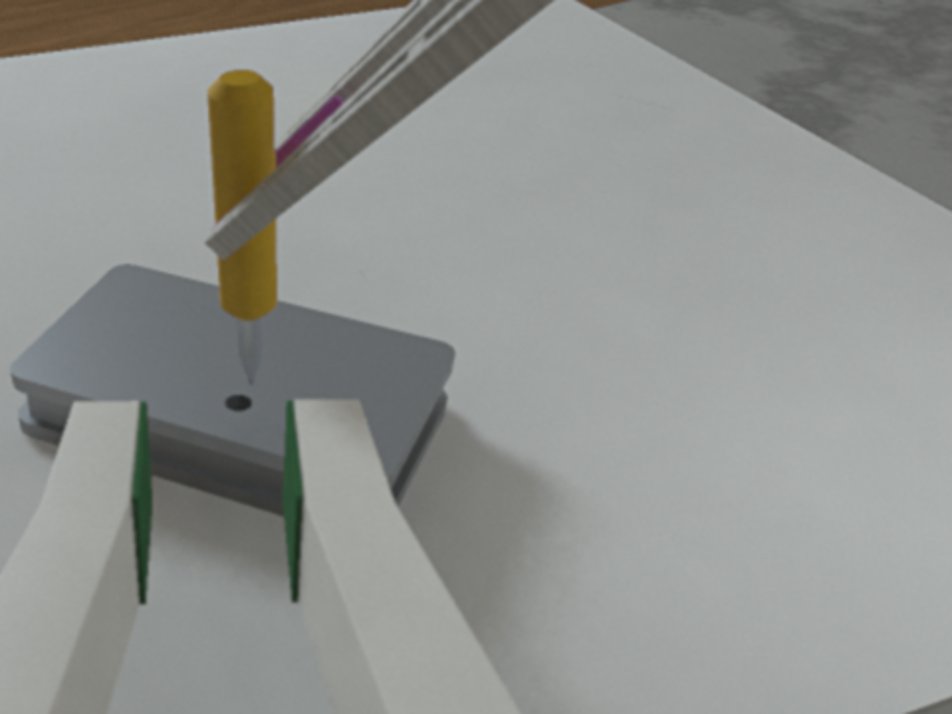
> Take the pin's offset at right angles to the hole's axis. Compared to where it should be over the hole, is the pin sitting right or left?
right
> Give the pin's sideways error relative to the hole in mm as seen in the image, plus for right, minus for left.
+2.5 mm
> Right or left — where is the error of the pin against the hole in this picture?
Right
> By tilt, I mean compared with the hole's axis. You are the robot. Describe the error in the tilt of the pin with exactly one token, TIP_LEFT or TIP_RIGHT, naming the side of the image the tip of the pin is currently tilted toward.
TIP_RIGHT
